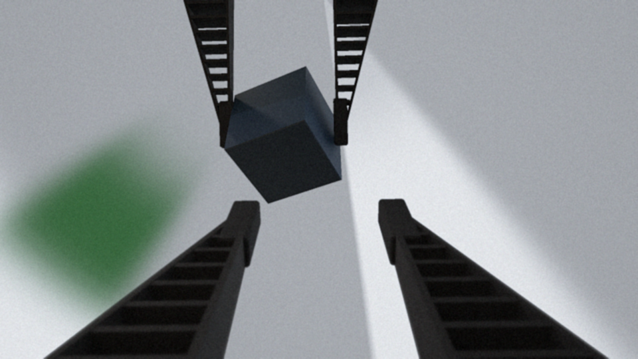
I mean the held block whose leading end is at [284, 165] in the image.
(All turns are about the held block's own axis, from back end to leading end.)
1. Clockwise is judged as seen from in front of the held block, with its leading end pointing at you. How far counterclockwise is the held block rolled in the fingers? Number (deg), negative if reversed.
23
